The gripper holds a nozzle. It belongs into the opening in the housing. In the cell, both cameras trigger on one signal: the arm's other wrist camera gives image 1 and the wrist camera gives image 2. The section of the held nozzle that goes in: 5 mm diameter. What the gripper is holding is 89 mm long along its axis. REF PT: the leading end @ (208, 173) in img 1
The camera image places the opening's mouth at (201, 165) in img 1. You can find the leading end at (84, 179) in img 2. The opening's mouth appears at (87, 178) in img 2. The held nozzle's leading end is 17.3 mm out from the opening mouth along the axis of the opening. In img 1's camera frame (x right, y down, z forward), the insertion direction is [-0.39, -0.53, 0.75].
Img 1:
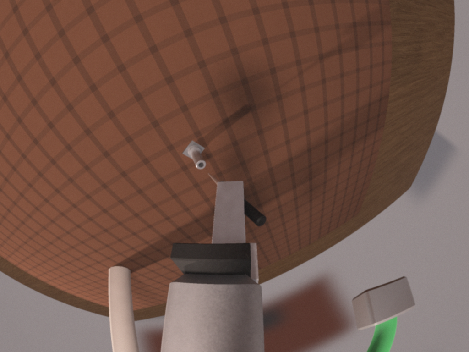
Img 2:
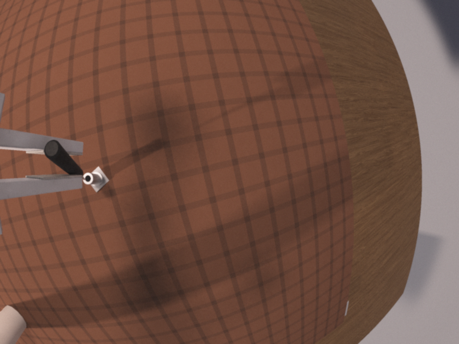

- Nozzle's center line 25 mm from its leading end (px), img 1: (219, 183)
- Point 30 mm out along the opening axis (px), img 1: (209, 180)
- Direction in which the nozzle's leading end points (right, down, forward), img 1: [-0.50, -0.37, 0.78]
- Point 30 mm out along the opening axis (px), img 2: (77, 177)
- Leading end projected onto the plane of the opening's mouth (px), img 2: (90, 180)
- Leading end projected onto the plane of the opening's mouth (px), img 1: (203, 165)

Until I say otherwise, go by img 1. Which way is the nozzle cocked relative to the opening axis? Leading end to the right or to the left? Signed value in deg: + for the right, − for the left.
-10

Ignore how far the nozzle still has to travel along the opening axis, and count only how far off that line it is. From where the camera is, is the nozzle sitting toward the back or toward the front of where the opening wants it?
back

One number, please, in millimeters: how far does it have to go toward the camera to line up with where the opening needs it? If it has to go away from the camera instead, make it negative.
+1.9 mm

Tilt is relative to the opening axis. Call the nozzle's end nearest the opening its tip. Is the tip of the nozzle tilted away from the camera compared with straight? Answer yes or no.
yes

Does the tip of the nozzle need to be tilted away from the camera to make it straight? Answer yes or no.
no

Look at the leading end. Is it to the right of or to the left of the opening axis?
Right

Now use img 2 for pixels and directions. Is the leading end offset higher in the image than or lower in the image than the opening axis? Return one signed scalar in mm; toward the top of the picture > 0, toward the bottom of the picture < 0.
-1.2

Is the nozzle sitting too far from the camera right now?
No

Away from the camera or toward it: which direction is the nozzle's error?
Toward the camera.
